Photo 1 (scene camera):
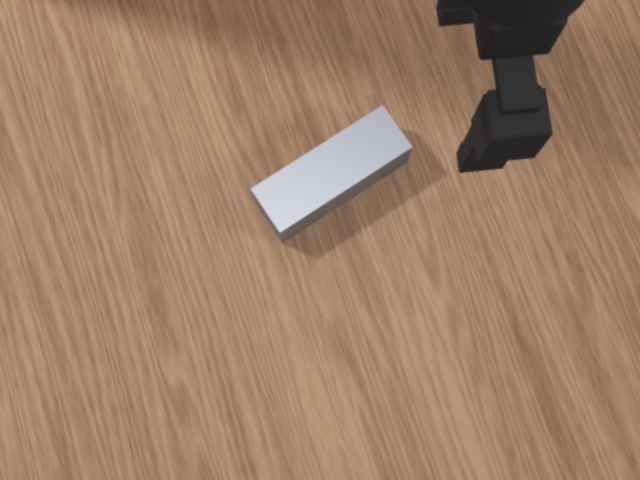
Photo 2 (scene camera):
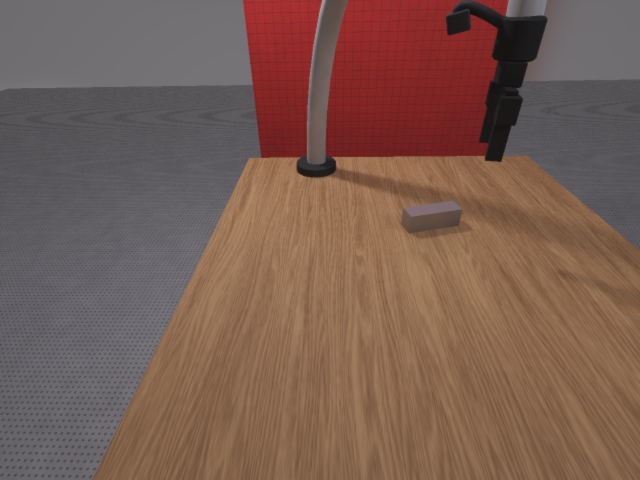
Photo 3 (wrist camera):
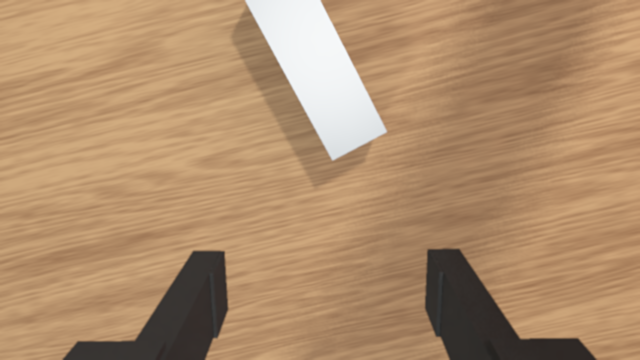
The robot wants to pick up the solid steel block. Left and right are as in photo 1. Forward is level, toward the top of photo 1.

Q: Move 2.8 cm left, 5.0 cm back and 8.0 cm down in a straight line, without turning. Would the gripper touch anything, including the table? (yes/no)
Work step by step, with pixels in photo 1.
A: Path of the gripper's tip: [468, 86] to [397, 224]
Height above the table: 13.6 cm to 5.6 cm
Nothing is in the way.
Answer: no
